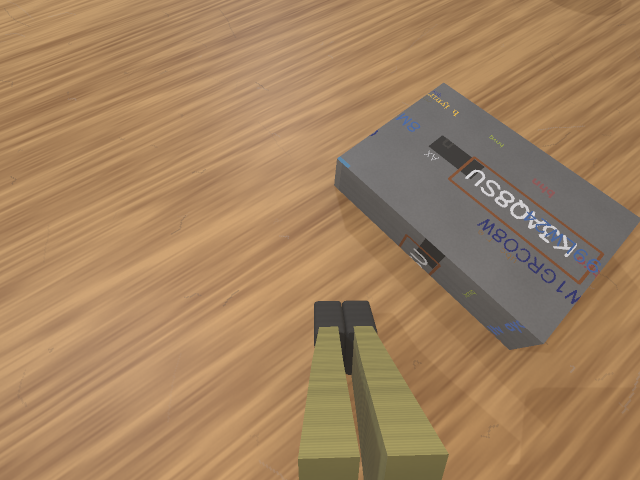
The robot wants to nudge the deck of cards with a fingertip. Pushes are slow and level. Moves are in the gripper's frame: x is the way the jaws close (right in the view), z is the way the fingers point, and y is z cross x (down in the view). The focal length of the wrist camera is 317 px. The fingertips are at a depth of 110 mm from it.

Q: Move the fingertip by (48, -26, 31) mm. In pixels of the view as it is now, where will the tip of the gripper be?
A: (453, 217)

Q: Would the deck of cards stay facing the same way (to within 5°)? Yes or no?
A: Yes

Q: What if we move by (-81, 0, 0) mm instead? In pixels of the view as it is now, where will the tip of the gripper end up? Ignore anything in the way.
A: (102, 326)

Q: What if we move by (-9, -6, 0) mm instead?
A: (314, 306)

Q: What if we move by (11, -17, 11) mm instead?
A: (370, 261)

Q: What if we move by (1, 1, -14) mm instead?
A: (349, 355)

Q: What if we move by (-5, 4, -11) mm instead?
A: (329, 354)

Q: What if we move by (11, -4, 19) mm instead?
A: (365, 280)
